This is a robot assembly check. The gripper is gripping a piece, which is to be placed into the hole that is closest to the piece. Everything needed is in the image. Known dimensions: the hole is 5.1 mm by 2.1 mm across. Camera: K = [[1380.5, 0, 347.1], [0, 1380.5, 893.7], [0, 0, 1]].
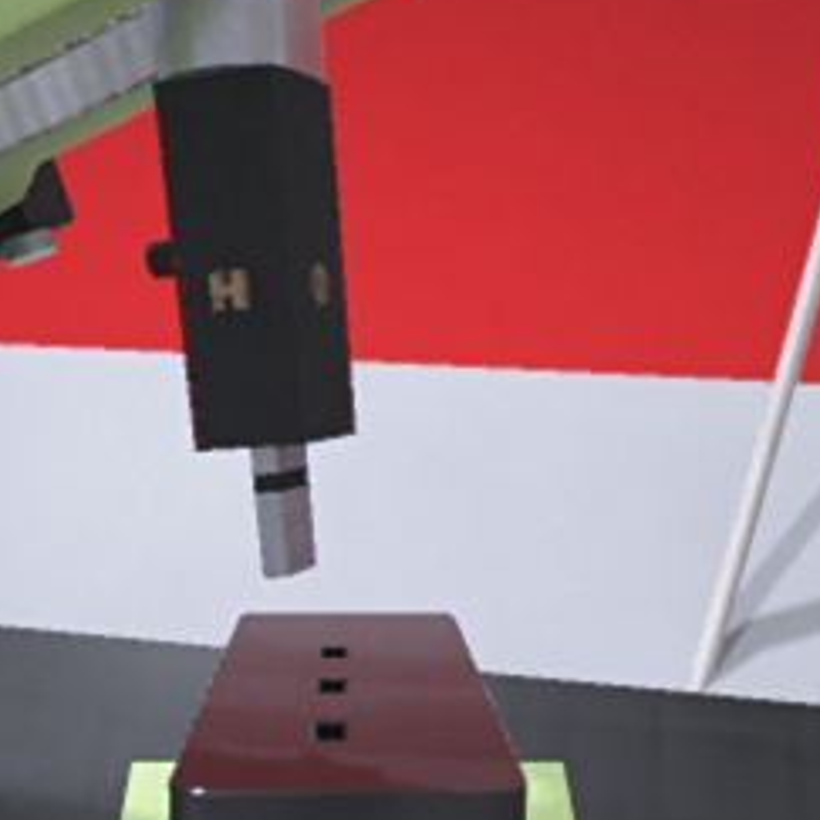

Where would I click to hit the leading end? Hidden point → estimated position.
(290, 572)
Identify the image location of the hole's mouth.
(330, 730)
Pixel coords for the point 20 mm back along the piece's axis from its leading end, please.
(257, 231)
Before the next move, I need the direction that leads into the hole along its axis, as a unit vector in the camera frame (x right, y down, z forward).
[0.00, 0.94, 0.35]
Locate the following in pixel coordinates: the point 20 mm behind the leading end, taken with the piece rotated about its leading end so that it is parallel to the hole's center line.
(285, 229)
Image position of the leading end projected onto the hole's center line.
(330, 566)
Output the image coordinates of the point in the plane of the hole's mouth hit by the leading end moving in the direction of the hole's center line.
(292, 741)
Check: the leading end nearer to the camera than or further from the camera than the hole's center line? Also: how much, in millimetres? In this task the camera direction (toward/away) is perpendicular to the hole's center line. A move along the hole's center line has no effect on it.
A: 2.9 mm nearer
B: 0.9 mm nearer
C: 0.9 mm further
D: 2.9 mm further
A
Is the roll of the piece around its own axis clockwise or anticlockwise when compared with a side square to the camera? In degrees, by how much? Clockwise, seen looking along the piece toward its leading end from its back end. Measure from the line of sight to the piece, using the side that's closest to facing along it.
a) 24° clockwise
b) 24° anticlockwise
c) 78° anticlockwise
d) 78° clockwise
a
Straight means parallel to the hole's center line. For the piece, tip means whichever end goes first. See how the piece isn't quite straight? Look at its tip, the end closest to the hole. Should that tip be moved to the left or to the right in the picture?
Left
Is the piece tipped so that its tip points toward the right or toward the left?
Its tip points toward the right.
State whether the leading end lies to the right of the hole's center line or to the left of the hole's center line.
left
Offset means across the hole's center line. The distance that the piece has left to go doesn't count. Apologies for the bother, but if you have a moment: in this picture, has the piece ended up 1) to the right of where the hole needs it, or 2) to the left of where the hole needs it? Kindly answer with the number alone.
2
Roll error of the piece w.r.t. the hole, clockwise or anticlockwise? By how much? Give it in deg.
clockwise, 21°
